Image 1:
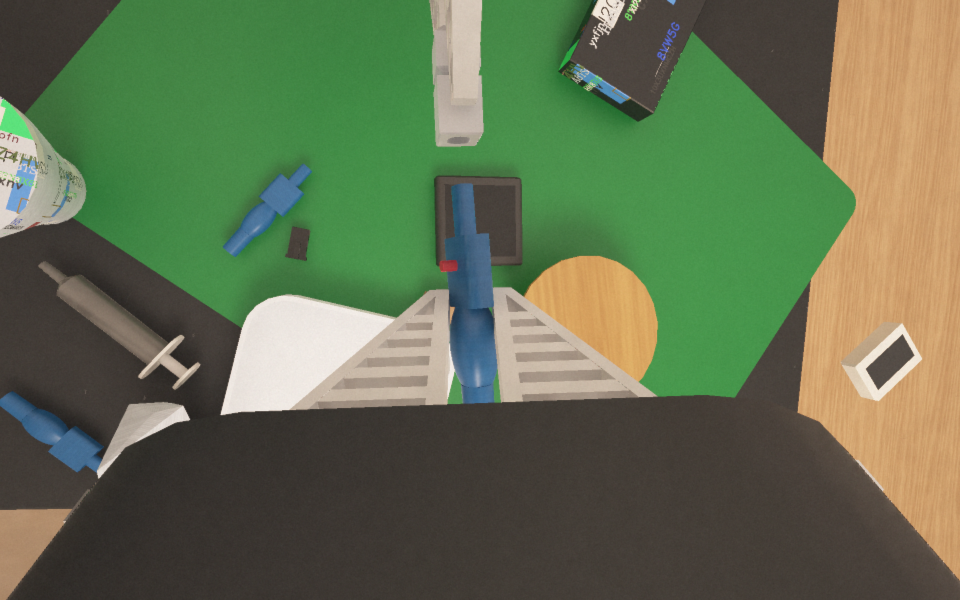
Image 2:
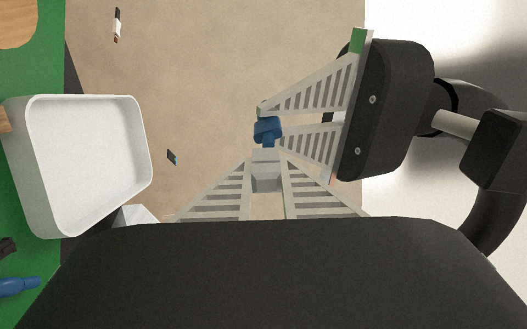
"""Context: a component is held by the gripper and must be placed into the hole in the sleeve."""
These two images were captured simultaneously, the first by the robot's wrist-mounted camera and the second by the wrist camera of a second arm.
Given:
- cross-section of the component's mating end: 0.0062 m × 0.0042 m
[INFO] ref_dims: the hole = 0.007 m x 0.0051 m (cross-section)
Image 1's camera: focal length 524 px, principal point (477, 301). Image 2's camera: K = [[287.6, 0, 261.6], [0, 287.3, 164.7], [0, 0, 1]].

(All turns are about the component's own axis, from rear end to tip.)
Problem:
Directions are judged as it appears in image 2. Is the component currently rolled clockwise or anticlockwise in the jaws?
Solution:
anticlockwise
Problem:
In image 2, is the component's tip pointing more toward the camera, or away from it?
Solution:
toward
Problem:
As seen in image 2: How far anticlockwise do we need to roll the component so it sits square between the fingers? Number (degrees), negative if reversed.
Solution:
-23
